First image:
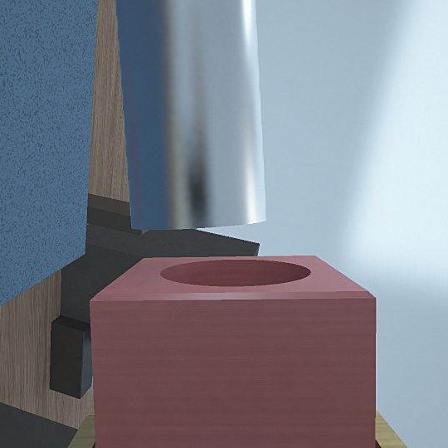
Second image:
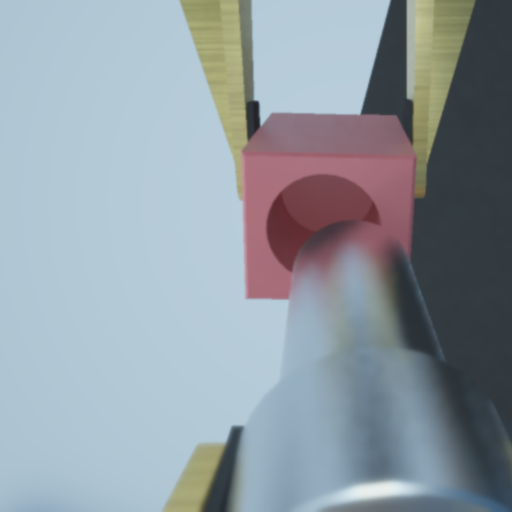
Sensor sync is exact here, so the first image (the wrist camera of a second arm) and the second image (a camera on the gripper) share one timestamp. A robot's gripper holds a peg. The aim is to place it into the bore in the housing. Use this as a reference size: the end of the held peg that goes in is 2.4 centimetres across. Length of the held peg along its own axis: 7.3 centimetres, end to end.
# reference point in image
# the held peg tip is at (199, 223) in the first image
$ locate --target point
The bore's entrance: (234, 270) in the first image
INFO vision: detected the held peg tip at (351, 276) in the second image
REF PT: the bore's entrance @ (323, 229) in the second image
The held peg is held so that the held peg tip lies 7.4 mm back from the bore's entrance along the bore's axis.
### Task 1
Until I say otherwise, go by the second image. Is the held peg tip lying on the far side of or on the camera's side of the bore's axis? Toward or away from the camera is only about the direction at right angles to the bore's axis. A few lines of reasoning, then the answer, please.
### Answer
The second image: tip at (351, 276), bore at (323, 229)
The first image: tip at (199, 223), bore at (234, 270)
Let g be the gap along the axis, d the offset away from the second image's camera, and s the offset to the right in the second image
s ≈ 6.2 mm
In the second image it looks 8.7 mm out along the axis: 0.34 g + 0.94 d - 0.07 s = 8.7
In the first image it looks 8.5 mm out along the axis: 0.98 g + 0.18 d = 8.5
Solving: g = 7.4 mm, d = 7.0 mm
Answer: far side

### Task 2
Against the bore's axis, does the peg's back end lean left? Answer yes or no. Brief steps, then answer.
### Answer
Tip at (351, 276)
50 mm back along its center line: (370, 447)
If it were straight, that would be at (355, 447)
The difference has a component of 15.3 px right
At about 8.24 px/mm, that's 15.3 / 8.24 = 1.9 mm
Its back end leans asin(1.9 / 50) = 2° that way, so its tip points left
Answer: no

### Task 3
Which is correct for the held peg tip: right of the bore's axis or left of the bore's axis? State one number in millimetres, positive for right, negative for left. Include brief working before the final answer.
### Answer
Tip at (351, 276), bore at (323, 229)
Gap along the axis ≈ 7.4 mm
Pushed straight in, it lands at (351, 261)
Its miss has a component of 29.1 px right
Scale that way ≈ 4.71 px/mm
Offset = 29.1 / 4.71 = 6.2 mm
Answer: 6.2
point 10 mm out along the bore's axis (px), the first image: (233, 209)
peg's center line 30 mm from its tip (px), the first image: (188, 52)
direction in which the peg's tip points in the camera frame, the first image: [0.06, 1.00, 0.07]
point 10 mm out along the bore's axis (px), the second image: (321, 247)
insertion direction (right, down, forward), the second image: [-0.01, -0.29, 0.96]
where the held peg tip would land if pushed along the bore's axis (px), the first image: (200, 264)

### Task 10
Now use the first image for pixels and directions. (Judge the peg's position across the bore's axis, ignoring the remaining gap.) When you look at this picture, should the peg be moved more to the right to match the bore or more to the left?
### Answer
right

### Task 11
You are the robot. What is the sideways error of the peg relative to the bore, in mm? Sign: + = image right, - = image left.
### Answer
-5.9 mm

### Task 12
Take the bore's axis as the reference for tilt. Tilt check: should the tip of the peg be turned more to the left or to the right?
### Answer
left

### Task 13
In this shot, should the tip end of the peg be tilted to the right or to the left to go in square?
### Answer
It should be tilted to the left.
